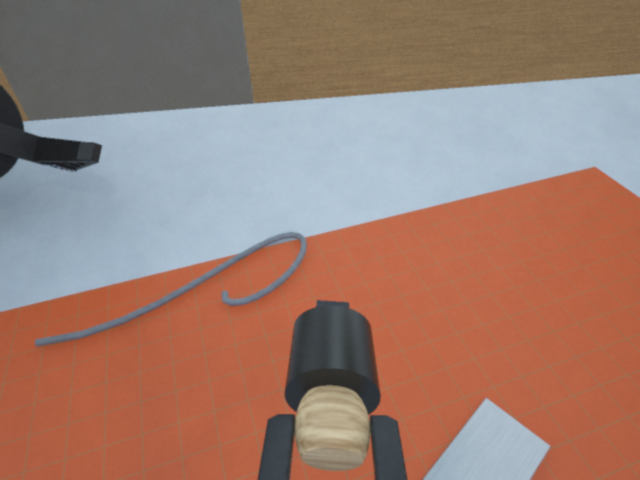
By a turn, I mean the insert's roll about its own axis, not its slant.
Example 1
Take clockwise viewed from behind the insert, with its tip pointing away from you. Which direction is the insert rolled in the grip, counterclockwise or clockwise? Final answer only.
Clockwise

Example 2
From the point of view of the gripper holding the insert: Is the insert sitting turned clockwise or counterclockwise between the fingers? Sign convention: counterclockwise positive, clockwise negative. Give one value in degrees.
-4

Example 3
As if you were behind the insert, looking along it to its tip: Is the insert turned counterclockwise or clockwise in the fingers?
Clockwise

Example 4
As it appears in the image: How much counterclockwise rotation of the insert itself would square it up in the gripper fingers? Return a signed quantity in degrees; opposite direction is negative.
4
